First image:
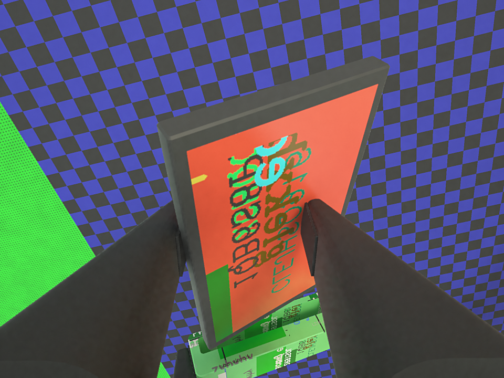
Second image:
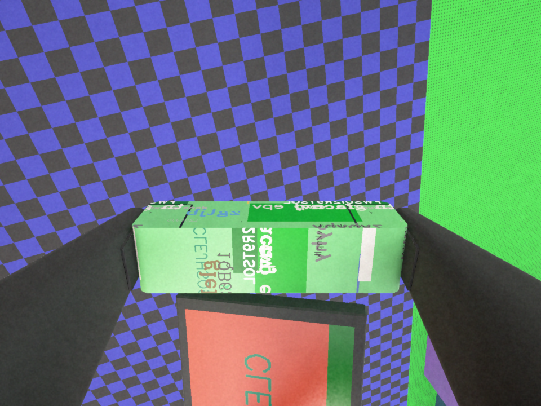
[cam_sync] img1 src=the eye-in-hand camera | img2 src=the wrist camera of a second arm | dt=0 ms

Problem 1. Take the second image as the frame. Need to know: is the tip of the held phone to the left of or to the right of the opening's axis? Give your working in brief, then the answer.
Tip at [268, 299], opening at [273, 269]
Gap along the axis ≈ 12.8 mm
Pushed straight in, it lands at [268, 268]
Its miss has a component of 5.4 px to the left
Scale that way ≈ 2.87 px/mm
Offset = 5.4 / 2.87 = 1.9 mm
Final answer: left
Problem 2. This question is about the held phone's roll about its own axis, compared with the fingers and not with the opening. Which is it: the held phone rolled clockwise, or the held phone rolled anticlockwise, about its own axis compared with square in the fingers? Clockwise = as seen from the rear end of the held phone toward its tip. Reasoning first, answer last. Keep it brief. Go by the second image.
Across its tip, its midline runs from [180, 291] to [365, 309]
Square in the fingers, that would run from [171, 316] to [351, 284]
So it's rolled about 31° anticlockwise
Final answer: anticlockwise
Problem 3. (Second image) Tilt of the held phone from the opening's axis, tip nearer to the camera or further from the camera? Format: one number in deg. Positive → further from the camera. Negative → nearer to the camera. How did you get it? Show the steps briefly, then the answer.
Tip at [268, 299]
30 mm back along its center line: [268, 370]
If it were straight, that would be at [268, 365]
The difference has a component of 5.6 px nearer to the camera
At about 1.96 px/mm, that's 5.6 / 1.96 = 2.9 mm
Its rear end leans asin(2.9 / 30) = 6° that way, so its tip points further from the camera
Final answer: 6
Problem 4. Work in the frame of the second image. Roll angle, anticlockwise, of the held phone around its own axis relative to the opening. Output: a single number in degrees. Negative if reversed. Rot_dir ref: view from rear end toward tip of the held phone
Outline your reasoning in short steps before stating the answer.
Across its tip, its midline runs from [180, 291] to [365, 309]
Matched to the opening, that would run from [174, 300] to [362, 298]
So it's rolled about 12° anticlockwise
Final answer: 12
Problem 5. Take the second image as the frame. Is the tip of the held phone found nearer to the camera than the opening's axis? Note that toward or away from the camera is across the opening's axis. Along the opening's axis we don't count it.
no
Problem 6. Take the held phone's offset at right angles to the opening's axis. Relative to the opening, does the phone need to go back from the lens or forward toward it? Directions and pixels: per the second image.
Forward toward the lens, 1.0 mm.
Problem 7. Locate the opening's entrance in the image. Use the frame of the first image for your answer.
[264, 324]
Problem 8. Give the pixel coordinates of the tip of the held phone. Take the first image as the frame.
[267, 307]
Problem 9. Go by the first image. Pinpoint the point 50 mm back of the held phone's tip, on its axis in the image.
[272, 250]
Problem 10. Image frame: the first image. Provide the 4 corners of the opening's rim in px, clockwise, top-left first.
[197, 338], [320, 297], [328, 310], [201, 354]
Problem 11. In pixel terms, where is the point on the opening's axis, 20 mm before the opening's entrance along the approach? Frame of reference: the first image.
[265, 302]
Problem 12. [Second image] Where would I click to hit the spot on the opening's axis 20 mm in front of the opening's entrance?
[273, 318]
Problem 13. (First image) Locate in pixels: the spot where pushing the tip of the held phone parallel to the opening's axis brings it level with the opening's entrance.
[267, 321]
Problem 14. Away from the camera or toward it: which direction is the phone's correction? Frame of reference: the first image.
Toward the camera.
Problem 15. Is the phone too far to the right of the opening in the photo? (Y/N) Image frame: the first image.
Y
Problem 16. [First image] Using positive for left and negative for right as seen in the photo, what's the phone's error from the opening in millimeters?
-1.3 mm
